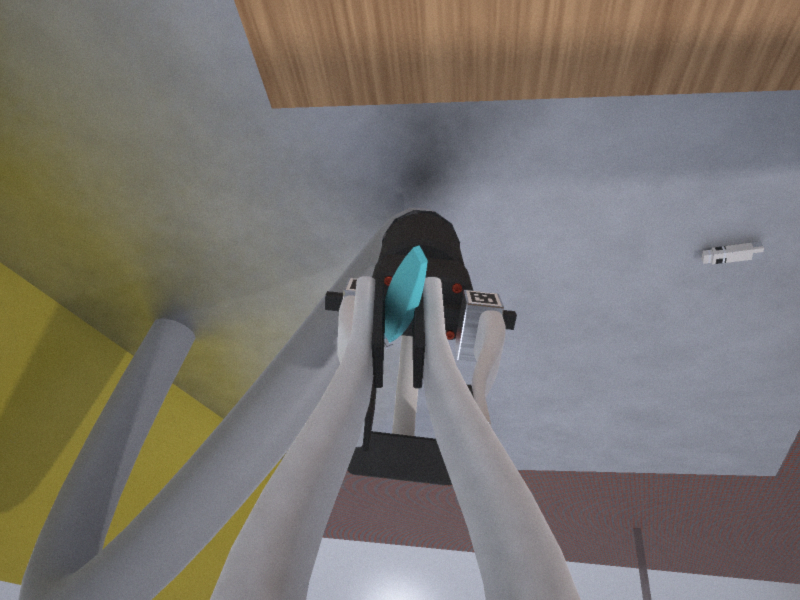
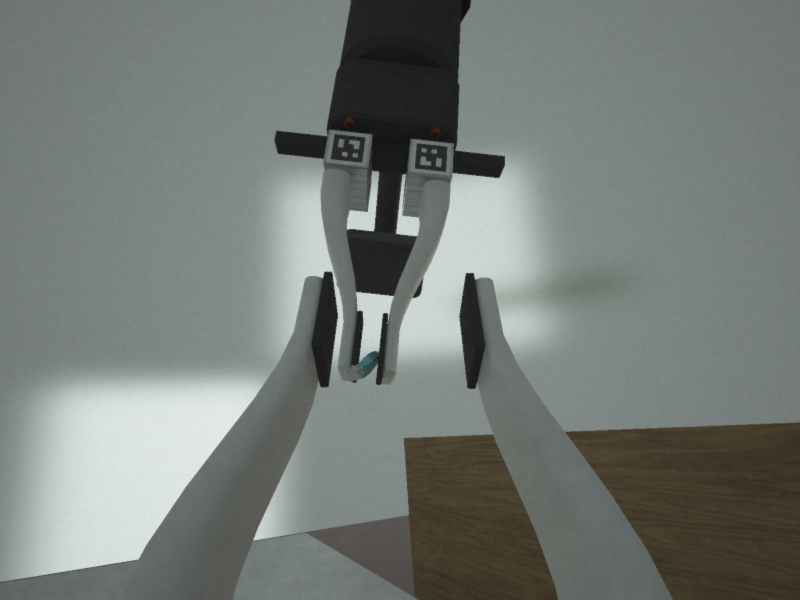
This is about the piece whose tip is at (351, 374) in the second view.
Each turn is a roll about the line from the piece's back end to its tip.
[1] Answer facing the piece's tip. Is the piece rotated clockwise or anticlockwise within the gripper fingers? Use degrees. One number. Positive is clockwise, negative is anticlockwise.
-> 26
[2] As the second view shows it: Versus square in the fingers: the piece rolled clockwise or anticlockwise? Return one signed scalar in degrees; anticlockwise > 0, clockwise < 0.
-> -26
